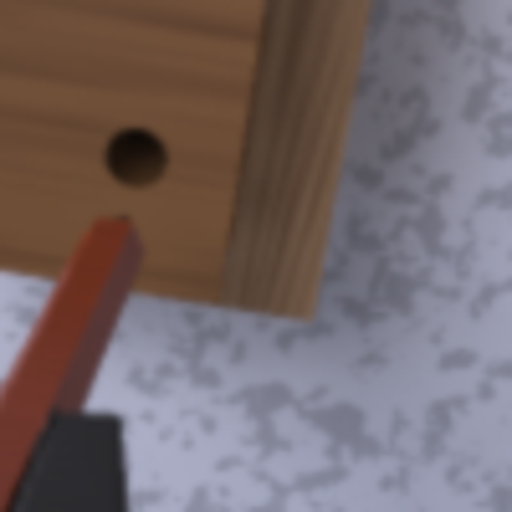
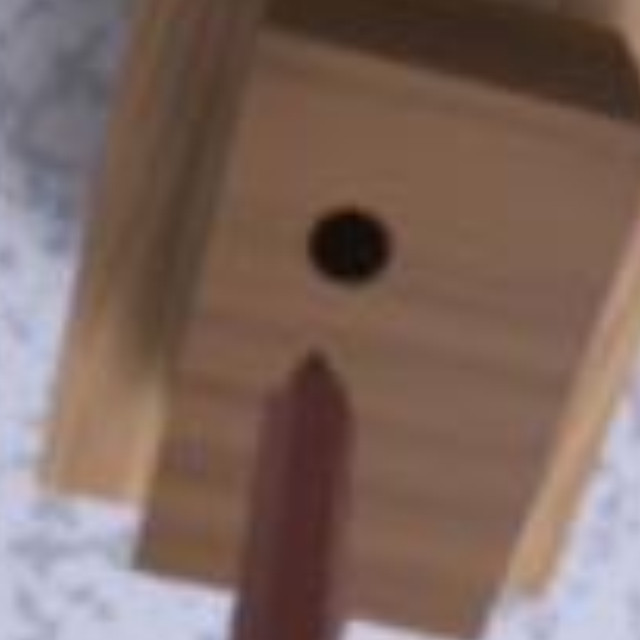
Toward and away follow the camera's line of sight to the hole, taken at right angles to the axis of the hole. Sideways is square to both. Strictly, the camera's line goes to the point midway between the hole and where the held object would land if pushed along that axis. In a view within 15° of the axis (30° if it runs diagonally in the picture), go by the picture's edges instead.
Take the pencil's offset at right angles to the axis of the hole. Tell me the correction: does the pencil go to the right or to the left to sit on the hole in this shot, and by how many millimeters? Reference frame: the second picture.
To the right, 3 millimeters
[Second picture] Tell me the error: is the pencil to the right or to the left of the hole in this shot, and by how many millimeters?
To the left, 3 millimeters
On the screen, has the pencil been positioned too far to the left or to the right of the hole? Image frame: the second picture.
It has been positioned too far to the left.
